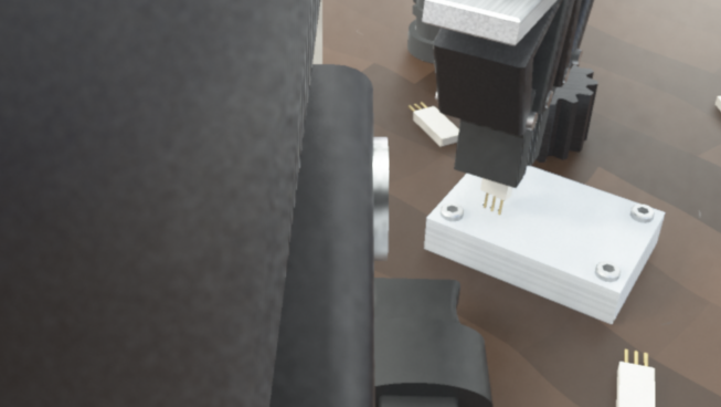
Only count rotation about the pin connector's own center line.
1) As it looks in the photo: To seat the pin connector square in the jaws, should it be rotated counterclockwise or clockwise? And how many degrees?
counterclockwise, 12°
